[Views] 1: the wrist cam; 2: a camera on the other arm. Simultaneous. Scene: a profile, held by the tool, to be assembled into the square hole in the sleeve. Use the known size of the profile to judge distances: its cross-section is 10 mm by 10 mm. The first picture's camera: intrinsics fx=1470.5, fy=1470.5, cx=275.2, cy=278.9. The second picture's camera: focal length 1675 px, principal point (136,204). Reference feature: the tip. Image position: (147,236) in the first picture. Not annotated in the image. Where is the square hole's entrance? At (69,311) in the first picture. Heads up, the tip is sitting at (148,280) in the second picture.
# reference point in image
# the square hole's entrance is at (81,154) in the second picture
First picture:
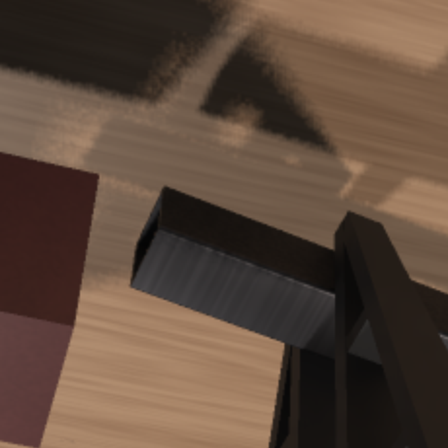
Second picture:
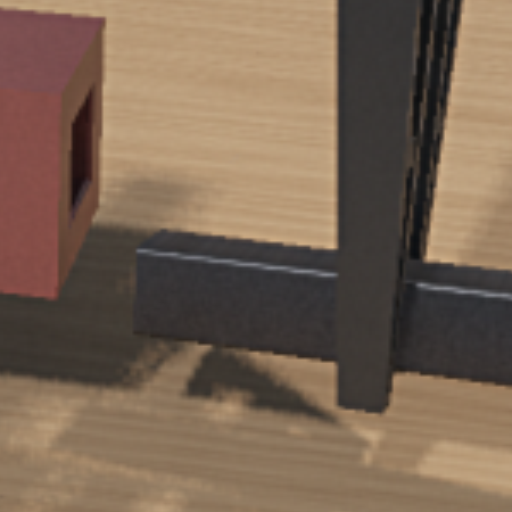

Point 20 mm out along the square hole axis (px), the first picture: (236,346)
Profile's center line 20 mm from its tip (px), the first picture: (294,290)
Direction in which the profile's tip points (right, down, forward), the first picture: [-0.91, -0.34, -0.23]
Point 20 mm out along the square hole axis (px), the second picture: (267,174)
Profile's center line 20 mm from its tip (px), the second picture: (326,303)
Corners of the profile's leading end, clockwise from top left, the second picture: (136,246), (163,227), (159,312), (132,336)
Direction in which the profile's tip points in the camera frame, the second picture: [-0.95, -0.11, 0.29]
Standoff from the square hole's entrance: 8 mm
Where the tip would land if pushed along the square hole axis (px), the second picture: (78,272)
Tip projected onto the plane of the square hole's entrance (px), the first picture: (84,222)
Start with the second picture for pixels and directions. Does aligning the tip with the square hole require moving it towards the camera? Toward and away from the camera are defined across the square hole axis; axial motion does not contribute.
Yes
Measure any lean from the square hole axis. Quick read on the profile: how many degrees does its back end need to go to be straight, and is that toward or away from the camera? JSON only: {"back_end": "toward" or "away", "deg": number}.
{"back_end": "away", "deg": 8.6}
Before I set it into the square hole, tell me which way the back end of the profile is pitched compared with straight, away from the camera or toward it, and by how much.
Toward the camera by 8.6°
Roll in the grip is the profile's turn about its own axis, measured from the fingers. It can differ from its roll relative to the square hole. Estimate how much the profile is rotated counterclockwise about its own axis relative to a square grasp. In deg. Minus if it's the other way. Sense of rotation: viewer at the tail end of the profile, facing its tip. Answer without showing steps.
0.0
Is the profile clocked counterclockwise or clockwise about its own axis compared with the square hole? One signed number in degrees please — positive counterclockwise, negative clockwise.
-13.1
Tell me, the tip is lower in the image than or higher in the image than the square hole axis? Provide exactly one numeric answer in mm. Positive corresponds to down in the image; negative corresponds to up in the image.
13
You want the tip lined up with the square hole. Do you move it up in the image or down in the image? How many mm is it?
13 mm up
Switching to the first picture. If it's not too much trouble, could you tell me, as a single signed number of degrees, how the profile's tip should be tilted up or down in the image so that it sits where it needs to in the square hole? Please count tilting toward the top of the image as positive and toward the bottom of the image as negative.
-7.9°
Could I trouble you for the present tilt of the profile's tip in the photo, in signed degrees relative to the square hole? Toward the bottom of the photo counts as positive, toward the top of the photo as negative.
-7.9°
